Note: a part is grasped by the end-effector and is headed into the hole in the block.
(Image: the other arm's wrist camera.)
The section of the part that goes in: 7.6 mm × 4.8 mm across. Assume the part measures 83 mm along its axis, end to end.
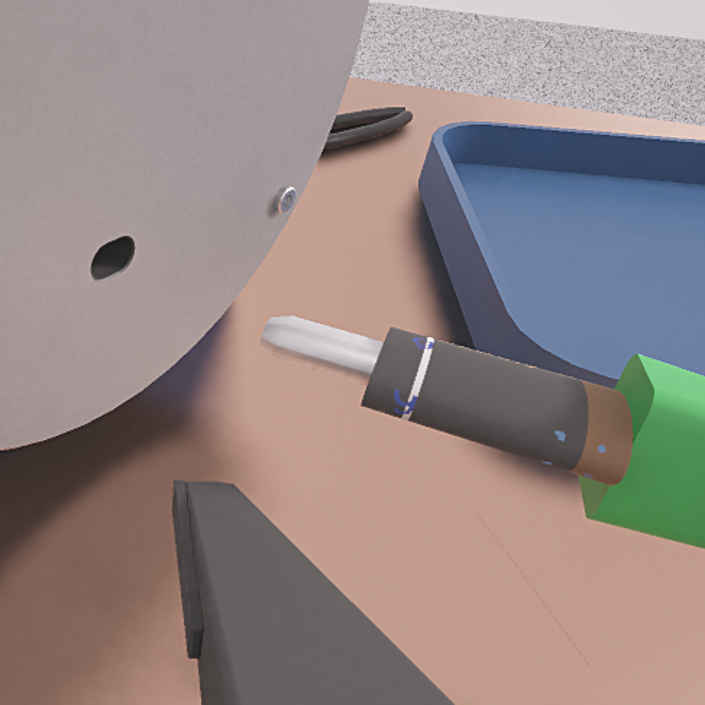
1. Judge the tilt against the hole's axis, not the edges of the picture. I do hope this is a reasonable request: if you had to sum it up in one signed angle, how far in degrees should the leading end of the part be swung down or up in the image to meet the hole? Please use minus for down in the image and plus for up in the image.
+13°

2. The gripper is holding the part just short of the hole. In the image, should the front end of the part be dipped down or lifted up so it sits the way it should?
up

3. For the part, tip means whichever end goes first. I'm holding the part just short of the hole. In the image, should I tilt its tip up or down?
Up

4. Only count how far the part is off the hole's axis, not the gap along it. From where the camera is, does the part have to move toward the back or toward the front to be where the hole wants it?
front

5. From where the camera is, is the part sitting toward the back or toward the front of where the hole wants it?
back

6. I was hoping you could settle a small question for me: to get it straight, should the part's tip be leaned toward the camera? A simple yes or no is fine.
No

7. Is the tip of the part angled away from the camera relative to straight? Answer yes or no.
no

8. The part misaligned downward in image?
No

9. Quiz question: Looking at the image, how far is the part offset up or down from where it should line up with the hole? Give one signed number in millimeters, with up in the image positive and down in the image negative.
+2 mm
